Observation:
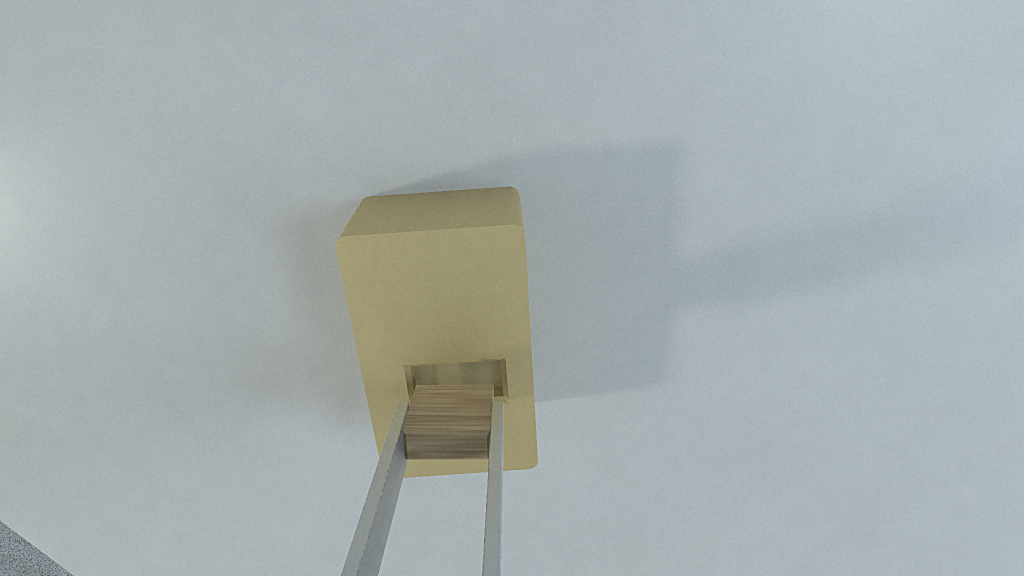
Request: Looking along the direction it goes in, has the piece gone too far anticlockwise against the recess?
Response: No
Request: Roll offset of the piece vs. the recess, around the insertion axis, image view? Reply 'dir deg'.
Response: cw 4
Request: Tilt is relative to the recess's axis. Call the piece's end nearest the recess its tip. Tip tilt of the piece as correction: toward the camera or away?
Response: As correction, the tip should be tilted 5° toward the camera.
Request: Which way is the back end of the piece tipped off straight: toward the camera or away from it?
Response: The back end is tipped toward the camera.
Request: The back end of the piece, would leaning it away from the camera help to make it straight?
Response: Yes
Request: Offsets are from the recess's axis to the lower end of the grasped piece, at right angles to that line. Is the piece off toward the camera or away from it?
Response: away
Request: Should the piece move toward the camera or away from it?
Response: toward
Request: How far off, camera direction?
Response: 3 mm too far from the camera.
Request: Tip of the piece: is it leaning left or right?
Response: Right.
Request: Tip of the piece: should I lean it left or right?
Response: Left.
